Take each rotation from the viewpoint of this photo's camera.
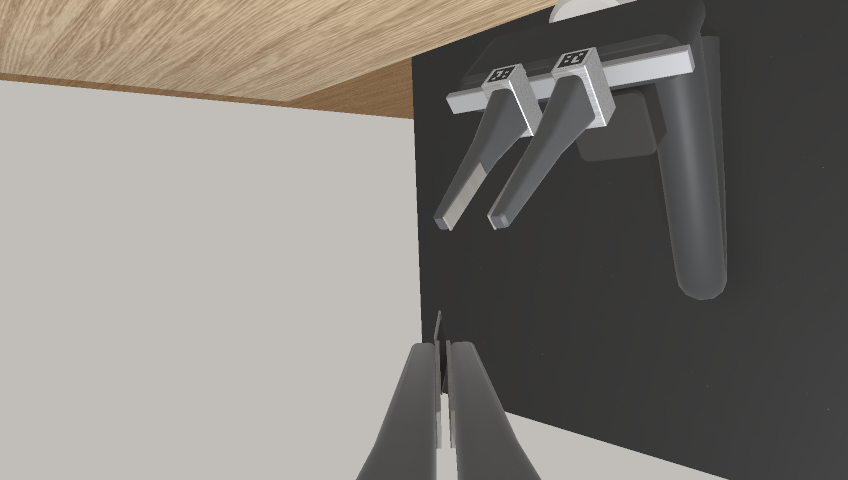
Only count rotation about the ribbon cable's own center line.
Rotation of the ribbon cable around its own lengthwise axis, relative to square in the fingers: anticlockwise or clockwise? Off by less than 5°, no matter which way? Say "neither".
clockwise
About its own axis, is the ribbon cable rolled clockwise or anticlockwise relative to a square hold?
clockwise
